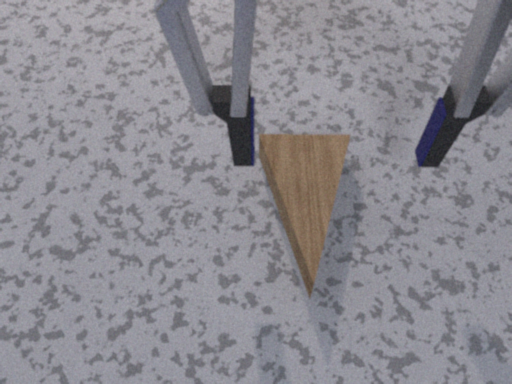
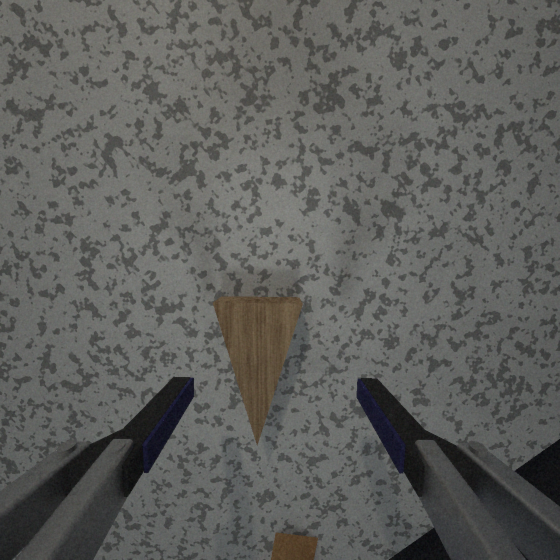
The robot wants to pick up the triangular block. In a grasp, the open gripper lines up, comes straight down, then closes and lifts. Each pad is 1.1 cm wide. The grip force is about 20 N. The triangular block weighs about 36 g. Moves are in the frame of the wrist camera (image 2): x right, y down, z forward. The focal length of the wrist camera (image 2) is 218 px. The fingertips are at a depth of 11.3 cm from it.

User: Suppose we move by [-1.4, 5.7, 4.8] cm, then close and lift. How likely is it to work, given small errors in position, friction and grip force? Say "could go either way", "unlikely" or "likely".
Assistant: could go either way
